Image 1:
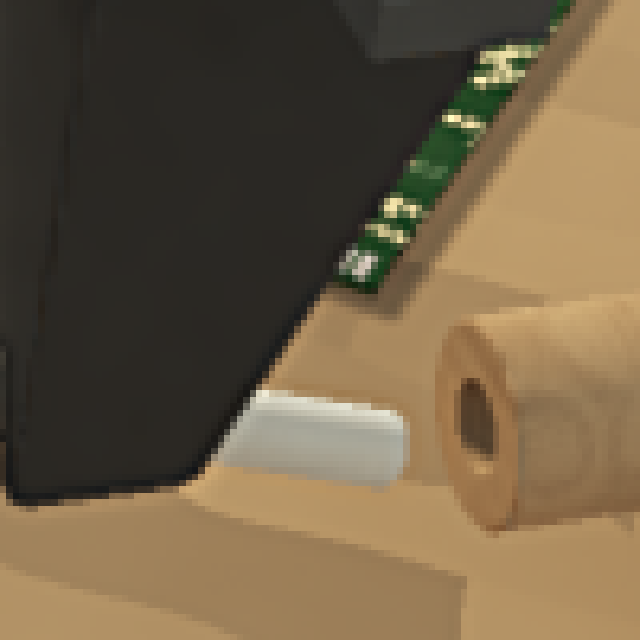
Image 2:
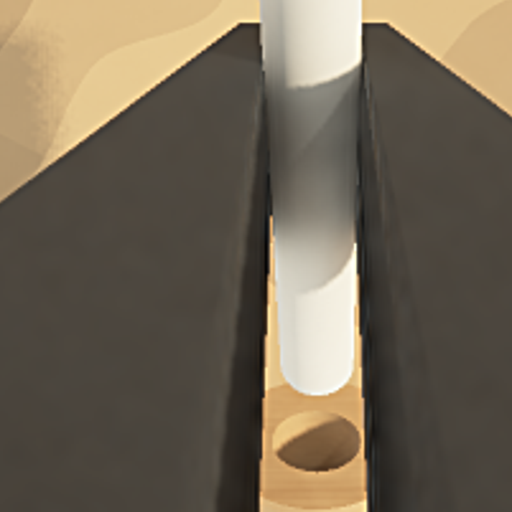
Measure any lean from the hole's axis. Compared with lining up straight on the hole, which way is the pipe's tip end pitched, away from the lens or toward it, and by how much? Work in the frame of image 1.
Away from the lens, 15°
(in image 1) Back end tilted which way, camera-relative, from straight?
Toward the camera.
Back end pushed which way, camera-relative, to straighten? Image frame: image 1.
Away from the camera.
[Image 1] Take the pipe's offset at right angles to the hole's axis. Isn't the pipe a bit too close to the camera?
No
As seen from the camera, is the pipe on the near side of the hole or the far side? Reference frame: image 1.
far
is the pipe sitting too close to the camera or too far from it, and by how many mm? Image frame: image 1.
too far from the camera, 0.9 mm
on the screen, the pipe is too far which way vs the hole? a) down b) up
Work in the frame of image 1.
a
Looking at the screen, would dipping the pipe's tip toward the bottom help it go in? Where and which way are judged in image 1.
No
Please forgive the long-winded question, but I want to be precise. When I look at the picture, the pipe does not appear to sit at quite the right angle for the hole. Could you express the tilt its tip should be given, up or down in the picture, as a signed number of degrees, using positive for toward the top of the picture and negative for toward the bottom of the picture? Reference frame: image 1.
+14°
